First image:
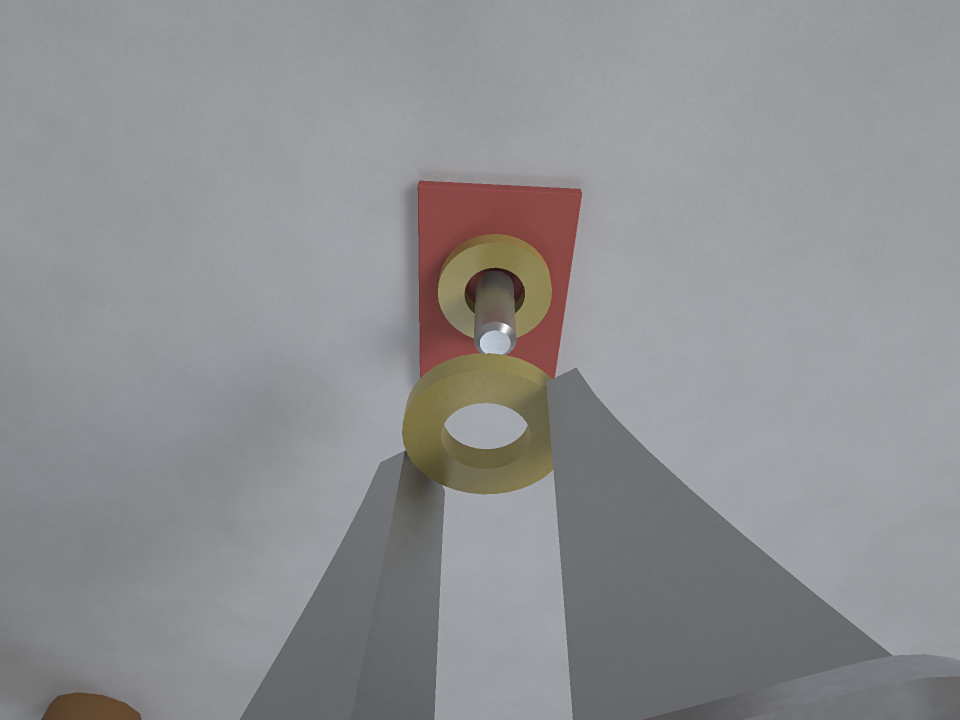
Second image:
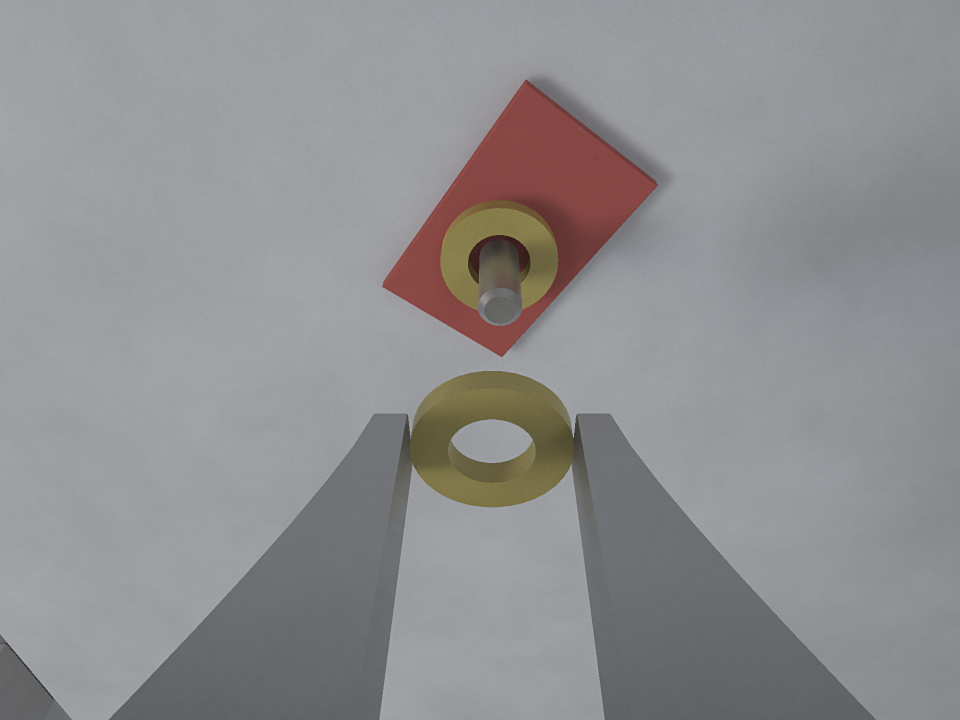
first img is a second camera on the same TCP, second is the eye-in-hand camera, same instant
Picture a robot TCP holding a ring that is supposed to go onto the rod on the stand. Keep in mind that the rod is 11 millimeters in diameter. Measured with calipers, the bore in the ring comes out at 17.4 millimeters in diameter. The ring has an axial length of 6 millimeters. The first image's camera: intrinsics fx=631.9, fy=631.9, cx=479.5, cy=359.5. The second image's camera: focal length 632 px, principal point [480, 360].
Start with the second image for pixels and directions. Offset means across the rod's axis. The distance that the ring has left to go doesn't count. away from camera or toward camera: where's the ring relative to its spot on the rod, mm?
away from camera, 6.9 mm

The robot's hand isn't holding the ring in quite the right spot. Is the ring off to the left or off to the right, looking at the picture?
It's off to the left.
